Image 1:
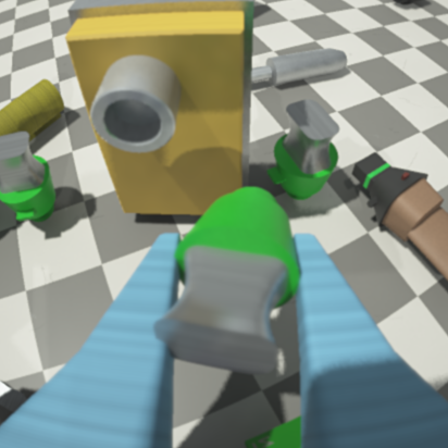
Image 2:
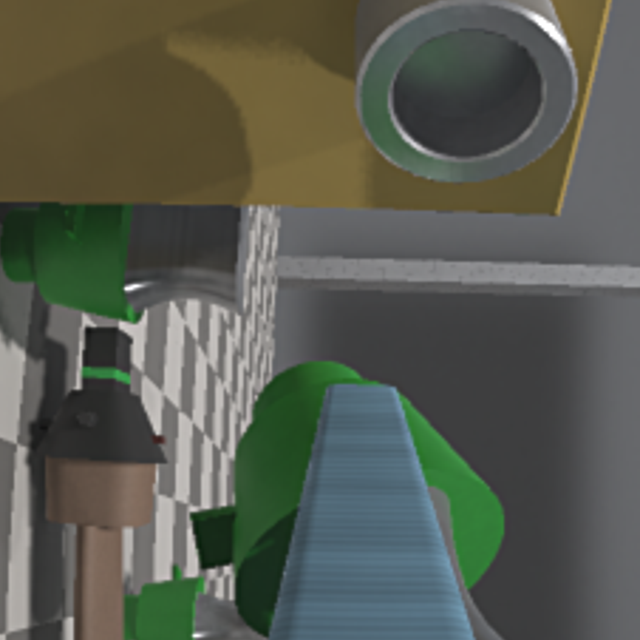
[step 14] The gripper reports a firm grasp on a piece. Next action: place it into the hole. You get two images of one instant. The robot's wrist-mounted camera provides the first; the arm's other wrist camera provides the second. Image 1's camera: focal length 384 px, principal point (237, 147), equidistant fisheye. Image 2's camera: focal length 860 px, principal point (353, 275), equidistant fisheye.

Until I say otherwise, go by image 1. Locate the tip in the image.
(253, 207)
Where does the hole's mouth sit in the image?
(131, 123)
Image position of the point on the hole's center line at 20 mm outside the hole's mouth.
(110, 203)
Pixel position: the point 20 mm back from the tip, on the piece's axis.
(233, 281)
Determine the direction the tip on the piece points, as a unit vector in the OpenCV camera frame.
[0.19, -0.47, 0.86]
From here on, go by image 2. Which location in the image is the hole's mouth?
(468, 99)
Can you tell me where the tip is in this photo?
(309, 405)
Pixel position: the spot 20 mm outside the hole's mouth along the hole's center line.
(499, 282)
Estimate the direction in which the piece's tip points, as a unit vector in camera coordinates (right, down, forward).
[-0.29, -0.55, 0.79]
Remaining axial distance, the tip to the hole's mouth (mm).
11.9 mm
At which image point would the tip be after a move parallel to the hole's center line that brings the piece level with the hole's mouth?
(313, 306)
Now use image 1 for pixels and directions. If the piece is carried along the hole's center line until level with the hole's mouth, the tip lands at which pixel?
(251, 163)
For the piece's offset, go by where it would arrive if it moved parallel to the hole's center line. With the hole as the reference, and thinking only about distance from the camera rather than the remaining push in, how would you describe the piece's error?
Further from the camera than the target
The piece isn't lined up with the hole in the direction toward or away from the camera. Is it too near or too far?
Too far
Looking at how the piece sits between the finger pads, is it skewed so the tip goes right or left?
right
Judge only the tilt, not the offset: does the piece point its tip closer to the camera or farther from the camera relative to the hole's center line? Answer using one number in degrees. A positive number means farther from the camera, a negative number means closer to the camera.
15.0
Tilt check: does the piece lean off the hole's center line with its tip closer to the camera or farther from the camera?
farther
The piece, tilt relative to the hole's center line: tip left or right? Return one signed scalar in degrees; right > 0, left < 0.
13.5
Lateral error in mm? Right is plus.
26.2 mm
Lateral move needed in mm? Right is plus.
-26.2 mm
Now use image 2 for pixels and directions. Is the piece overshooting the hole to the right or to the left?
left
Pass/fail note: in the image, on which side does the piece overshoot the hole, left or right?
Left
